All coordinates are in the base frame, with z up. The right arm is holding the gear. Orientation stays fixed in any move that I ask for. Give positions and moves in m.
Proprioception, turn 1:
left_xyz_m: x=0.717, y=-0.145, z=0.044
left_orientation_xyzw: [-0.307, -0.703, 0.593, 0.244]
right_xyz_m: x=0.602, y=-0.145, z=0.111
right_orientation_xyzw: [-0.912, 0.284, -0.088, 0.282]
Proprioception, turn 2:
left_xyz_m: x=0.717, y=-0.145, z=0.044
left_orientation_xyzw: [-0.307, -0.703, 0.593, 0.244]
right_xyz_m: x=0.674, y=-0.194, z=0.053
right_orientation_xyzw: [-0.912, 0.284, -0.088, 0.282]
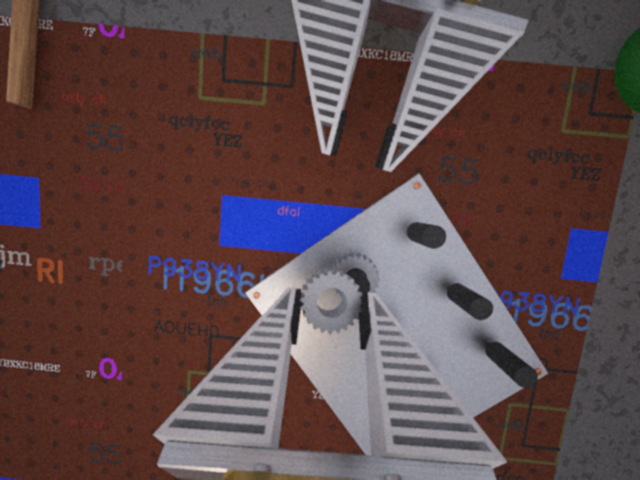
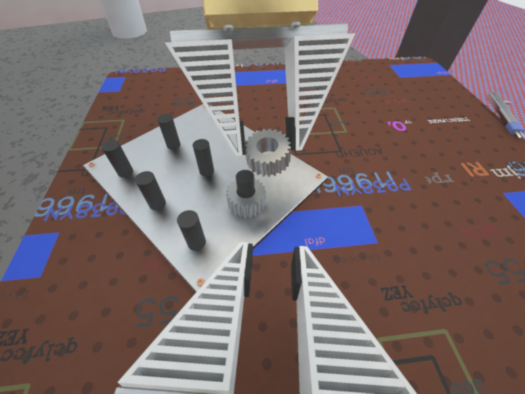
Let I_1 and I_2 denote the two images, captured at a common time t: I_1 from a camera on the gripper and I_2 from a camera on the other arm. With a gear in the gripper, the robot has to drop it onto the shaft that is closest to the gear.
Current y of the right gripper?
-0.194

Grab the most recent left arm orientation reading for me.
[-0.307, -0.703, 0.593, 0.244]

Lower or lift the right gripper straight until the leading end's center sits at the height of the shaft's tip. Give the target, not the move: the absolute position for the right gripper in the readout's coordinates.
x=0.674, y=-0.194, z=0.042
